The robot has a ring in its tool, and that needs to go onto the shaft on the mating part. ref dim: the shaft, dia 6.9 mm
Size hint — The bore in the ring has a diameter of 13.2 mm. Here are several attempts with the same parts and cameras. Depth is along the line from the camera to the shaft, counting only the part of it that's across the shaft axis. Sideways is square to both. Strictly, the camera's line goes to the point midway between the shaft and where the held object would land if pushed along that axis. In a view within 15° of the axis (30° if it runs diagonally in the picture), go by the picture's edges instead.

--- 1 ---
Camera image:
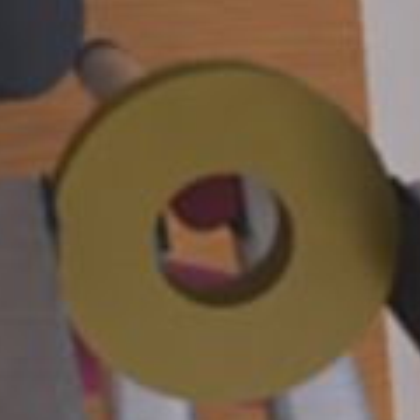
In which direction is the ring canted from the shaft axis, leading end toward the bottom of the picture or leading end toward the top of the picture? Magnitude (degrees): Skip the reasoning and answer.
0.0°

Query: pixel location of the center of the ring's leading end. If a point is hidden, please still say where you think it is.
[208, 221]

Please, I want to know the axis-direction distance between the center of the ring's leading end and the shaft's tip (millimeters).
3.1

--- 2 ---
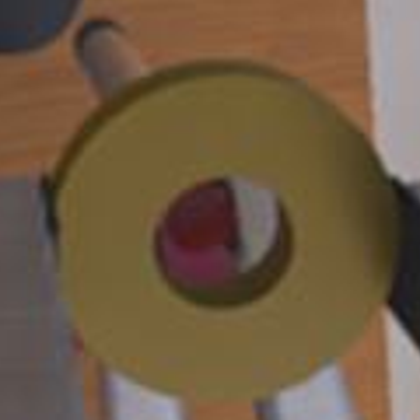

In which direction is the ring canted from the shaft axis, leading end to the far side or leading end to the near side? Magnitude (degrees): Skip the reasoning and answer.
0.0°

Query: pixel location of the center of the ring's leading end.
[209, 219]

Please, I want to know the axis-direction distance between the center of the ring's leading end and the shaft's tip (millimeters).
6.0
